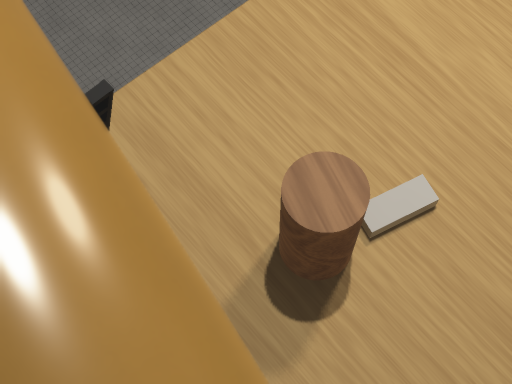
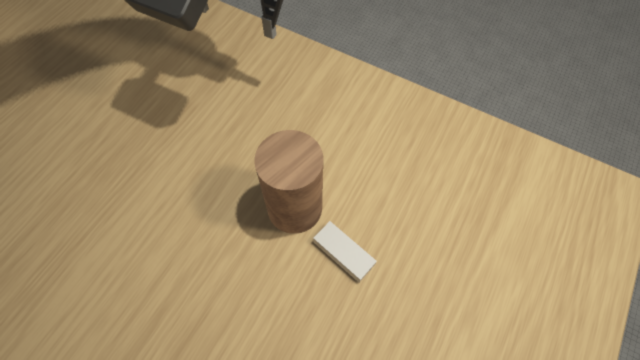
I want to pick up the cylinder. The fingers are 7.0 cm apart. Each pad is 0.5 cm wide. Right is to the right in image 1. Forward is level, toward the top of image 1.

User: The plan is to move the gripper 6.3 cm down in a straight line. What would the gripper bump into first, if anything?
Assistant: Nothing
